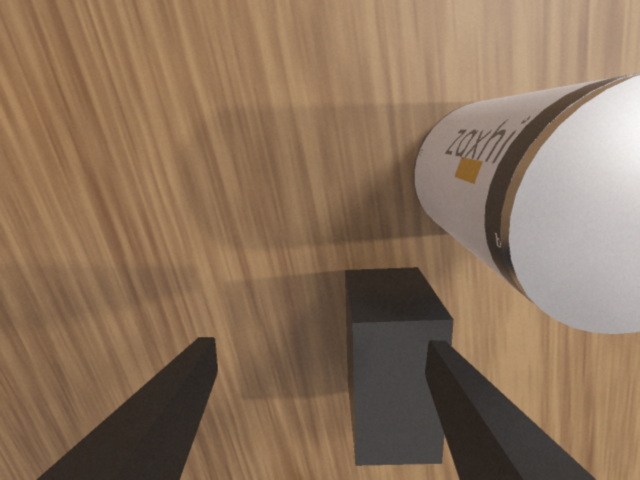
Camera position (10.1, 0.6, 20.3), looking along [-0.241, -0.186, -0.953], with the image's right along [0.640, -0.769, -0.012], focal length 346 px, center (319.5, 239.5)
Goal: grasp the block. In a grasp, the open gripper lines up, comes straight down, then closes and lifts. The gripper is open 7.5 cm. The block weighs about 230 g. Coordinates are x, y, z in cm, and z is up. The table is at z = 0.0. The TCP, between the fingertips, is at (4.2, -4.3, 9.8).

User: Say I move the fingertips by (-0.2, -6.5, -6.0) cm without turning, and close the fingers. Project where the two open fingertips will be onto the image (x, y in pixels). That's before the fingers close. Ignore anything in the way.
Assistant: (342, 354) and (477, 356)

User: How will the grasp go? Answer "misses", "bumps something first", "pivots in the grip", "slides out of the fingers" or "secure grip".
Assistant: secure grip
